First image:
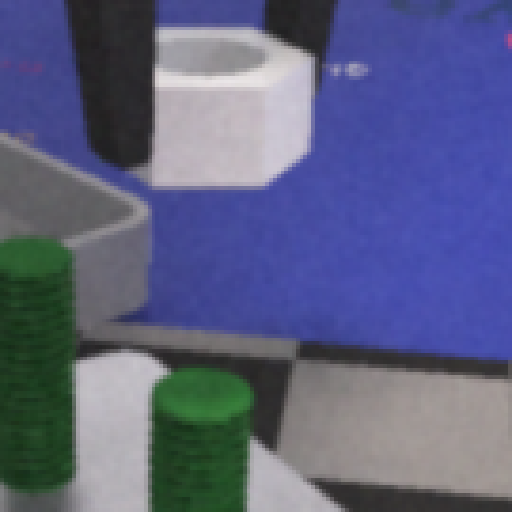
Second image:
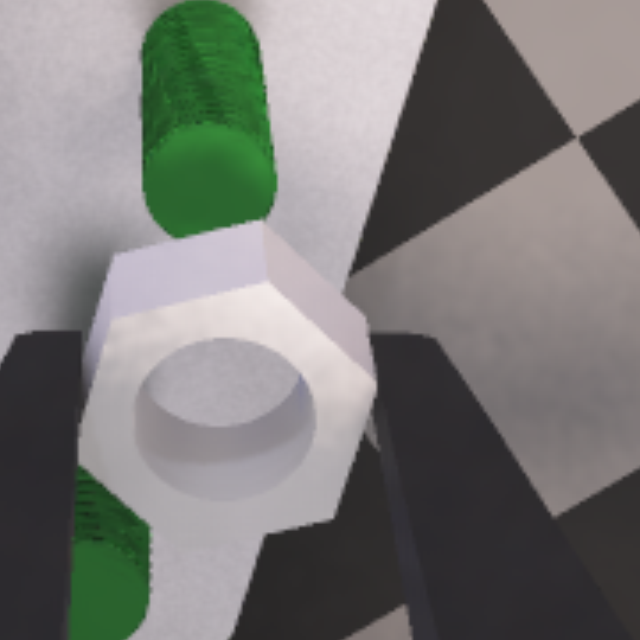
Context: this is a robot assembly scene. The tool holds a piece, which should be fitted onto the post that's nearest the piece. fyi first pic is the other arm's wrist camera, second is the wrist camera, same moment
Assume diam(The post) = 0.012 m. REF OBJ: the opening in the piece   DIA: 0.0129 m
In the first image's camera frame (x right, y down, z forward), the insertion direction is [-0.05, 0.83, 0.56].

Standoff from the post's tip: 27.8 mm
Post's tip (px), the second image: [209, 187]
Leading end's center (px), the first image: [202, 153]
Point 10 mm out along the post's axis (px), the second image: [213, 236]
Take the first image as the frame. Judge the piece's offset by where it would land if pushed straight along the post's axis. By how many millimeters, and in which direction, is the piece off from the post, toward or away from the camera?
0.7 mm away from the camera
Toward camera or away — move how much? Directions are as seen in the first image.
0.7 mm toward the camera.
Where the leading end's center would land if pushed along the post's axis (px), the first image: [195, 388]
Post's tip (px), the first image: [201, 391]
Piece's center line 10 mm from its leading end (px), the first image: [204, 58]
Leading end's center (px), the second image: [219, 349]
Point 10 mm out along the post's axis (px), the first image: [204, 311]
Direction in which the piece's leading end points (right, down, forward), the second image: [0.00, -0.30, 0.95]
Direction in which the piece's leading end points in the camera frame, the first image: [-0.03, 0.83, 0.55]
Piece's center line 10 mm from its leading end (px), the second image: [224, 419]
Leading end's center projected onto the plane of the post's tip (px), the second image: [209, 197]
